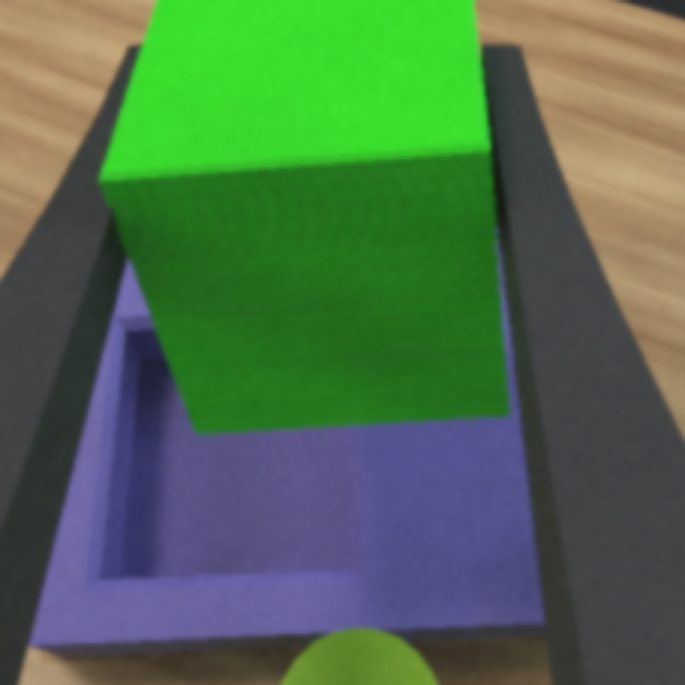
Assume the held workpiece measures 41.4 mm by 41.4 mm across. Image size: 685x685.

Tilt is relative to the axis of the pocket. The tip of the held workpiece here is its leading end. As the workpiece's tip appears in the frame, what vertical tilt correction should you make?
Tip tilted up
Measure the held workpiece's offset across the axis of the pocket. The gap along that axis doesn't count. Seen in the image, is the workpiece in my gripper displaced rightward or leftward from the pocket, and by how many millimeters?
Rightward, 22.4 mm
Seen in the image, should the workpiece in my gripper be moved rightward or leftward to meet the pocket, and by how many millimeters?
Leftward, 22.4 mm
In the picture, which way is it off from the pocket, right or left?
right
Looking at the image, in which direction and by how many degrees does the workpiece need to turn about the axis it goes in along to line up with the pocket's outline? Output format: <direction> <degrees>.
counterclockwise 2
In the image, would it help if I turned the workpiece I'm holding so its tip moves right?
No
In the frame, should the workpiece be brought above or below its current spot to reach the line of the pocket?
Below
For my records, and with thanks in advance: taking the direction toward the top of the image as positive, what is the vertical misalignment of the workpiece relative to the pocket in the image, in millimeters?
+7.7 mm
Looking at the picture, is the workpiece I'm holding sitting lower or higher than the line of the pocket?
higher
